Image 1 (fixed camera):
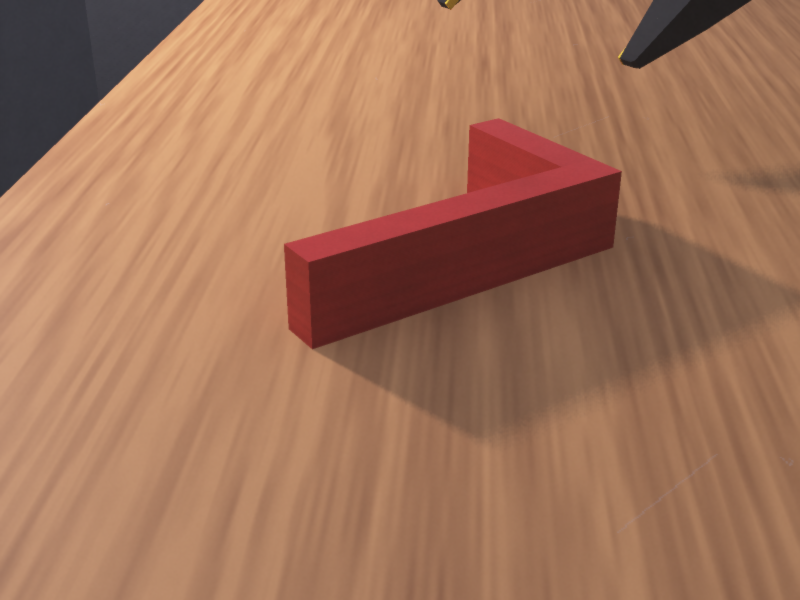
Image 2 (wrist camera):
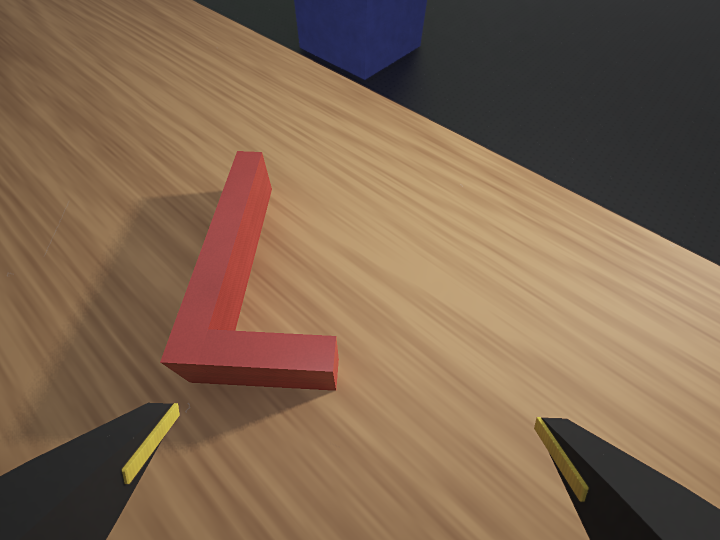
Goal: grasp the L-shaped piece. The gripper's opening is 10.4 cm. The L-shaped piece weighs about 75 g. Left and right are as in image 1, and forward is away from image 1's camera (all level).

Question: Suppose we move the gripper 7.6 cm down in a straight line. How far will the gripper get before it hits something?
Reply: About 6.0 cm
